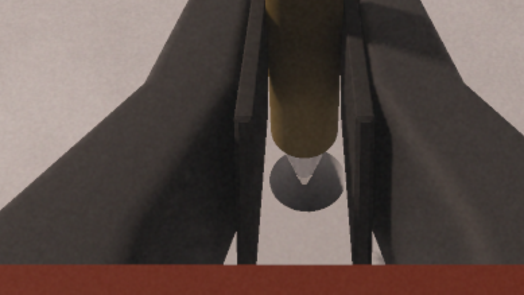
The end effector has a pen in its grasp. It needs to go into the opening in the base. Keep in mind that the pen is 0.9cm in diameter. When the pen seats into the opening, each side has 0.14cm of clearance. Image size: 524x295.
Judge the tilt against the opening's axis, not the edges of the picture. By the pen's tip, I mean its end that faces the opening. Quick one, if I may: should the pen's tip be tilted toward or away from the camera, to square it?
Toward
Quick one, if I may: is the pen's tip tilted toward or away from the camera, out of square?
Away
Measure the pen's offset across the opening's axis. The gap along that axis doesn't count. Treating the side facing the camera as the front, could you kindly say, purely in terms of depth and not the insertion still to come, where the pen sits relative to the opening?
In front of it
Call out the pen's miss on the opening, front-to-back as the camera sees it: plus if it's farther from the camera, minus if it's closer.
-7.0 mm
